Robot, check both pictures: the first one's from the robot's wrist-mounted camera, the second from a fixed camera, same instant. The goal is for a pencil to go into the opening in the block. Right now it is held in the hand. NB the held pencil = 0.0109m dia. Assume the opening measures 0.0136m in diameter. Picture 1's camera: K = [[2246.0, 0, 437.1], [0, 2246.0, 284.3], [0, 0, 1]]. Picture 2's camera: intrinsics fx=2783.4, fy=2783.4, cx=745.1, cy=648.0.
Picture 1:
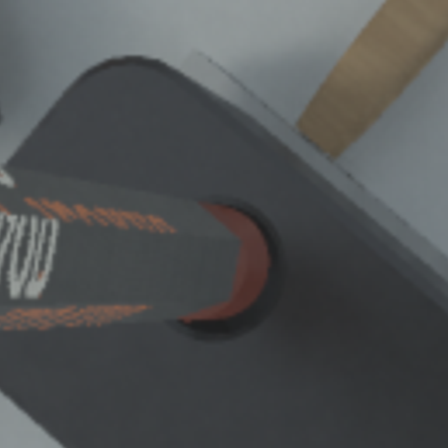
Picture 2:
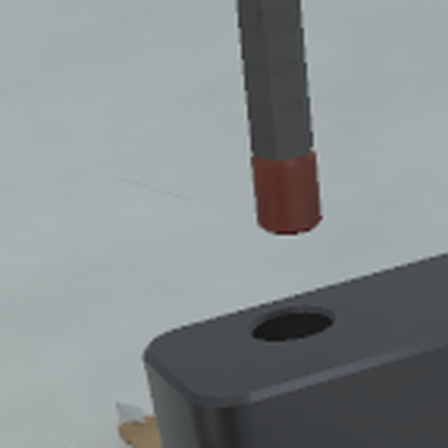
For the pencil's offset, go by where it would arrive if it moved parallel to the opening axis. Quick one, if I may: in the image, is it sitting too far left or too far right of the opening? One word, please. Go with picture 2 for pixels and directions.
right
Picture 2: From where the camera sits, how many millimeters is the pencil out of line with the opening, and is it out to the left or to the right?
2.7 mm, to the right
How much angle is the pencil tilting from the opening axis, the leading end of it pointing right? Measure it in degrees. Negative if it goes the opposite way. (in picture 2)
-4.5
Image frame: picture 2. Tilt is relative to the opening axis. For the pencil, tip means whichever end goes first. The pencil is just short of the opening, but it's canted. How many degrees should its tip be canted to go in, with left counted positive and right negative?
-4.5°
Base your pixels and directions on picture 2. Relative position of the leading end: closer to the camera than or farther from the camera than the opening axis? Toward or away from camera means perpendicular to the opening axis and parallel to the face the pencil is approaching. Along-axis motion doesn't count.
Farther
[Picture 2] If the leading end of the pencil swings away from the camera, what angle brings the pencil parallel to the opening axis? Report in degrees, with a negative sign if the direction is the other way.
0.2
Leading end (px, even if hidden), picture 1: [214, 262]
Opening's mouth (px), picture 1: [214, 268]
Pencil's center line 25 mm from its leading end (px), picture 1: [156, 258]
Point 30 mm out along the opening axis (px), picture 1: [133, 243]
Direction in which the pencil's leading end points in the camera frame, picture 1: [0.10, 0.00, 0.99]
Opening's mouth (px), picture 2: [291, 323]
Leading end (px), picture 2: [290, 226]
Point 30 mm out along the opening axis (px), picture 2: [260, 155]
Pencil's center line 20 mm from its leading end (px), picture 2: [279, 110]
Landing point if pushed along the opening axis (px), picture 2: [306, 314]
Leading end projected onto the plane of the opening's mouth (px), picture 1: [252, 274]
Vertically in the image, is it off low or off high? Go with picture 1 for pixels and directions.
Low
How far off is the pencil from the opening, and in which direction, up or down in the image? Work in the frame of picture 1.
0.6 mm down
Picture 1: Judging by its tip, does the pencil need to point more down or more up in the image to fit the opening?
down
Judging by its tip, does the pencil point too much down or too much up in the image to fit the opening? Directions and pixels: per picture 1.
up
